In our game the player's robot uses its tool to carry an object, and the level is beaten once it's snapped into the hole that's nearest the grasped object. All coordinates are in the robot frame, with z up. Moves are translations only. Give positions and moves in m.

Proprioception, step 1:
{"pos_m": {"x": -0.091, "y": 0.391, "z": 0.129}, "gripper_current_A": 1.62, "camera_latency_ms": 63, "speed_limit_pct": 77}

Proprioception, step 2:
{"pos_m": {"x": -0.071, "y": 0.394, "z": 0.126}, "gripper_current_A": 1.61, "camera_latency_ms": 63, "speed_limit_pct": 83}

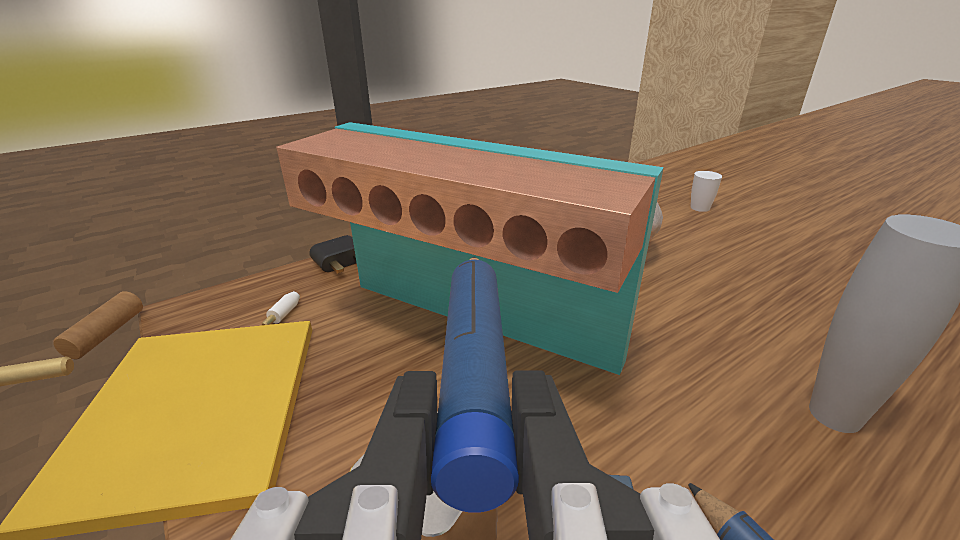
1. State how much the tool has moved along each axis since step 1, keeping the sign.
{"x": 0.020, "y": 0.003, "z": -0.003}
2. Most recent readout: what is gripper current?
1.61 A
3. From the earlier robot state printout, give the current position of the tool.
{"x": -0.071, "y": 0.394, "z": 0.126}
